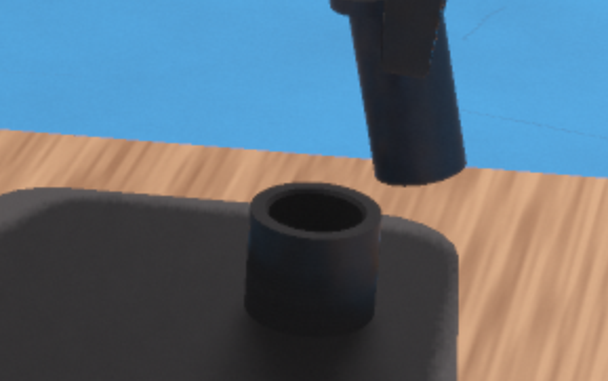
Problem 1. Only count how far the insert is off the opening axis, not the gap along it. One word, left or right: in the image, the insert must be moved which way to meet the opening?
left
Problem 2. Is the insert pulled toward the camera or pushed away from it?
pulled
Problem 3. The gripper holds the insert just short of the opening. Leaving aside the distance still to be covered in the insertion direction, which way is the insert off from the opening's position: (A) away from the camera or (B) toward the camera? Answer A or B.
B
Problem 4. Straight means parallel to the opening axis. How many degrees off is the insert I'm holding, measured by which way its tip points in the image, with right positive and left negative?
13°
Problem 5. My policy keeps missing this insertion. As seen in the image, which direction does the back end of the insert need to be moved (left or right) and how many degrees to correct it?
Right, 13 degrees
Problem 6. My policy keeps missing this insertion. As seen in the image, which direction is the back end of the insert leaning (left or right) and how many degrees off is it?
Left, 13 degrees
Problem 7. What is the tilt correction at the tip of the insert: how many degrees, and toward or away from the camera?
3° away from the camera
